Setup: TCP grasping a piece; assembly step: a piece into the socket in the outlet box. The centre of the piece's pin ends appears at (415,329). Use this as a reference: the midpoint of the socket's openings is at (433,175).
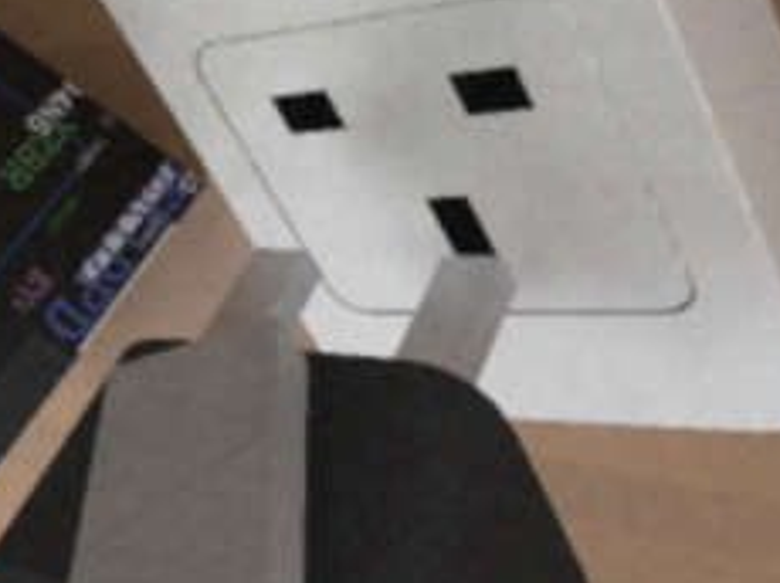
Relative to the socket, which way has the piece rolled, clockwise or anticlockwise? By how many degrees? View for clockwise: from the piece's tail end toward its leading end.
clockwise, 5°
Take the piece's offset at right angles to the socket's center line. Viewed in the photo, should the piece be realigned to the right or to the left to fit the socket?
Left
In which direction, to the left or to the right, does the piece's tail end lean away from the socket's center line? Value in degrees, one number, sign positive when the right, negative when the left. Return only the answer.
1
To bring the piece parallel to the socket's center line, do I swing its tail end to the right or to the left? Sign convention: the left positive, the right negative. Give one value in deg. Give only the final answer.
1
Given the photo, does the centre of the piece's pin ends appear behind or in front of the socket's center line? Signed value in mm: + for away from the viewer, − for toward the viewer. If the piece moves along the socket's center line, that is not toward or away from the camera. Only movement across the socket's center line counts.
10
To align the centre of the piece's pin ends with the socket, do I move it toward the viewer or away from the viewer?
toward
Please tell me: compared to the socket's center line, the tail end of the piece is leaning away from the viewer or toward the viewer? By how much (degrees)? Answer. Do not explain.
away, 1°
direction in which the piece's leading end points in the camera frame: [0.41, -0.60, 0.68]
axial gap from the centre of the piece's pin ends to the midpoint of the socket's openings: 10 mm
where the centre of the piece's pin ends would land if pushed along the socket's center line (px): (452,257)
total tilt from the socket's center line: 2°
